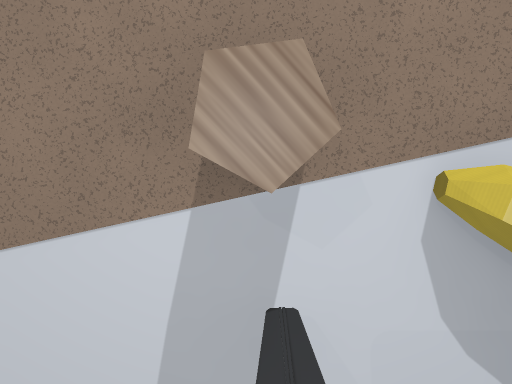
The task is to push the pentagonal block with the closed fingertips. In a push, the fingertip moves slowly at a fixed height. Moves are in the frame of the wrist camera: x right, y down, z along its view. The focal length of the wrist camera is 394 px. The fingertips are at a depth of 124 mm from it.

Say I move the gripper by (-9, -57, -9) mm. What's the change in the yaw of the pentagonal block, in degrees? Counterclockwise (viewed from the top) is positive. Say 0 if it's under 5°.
0

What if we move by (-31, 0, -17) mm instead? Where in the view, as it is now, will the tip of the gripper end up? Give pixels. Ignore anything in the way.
(170, 331)

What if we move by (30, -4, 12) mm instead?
(364, 288)

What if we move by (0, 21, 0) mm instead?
(281, 380)
